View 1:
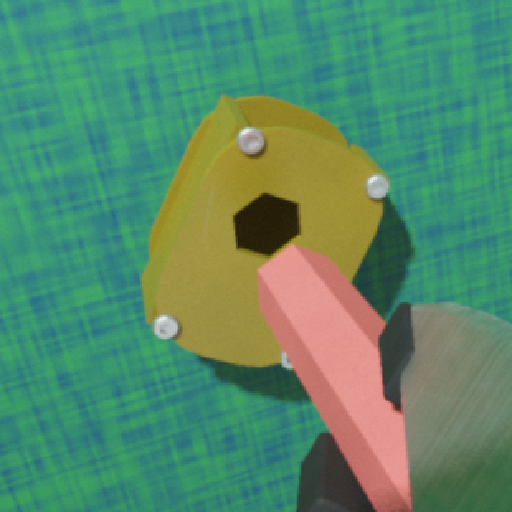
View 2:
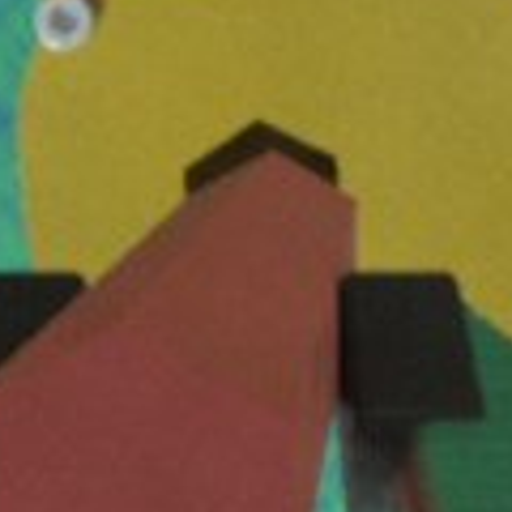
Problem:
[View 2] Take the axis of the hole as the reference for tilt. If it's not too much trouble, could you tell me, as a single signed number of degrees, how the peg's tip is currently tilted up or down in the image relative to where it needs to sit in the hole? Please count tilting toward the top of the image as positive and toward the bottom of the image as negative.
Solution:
-2°
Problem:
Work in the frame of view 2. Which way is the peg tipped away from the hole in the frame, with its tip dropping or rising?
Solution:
dropping
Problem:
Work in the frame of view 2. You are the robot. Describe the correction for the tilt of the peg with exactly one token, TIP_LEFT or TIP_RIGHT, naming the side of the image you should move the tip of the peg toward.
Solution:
TIP_LEFT
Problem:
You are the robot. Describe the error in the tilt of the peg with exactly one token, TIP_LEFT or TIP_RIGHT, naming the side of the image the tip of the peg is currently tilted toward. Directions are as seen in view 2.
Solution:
TIP_RIGHT
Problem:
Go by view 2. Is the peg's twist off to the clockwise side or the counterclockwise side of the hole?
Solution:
clockwise
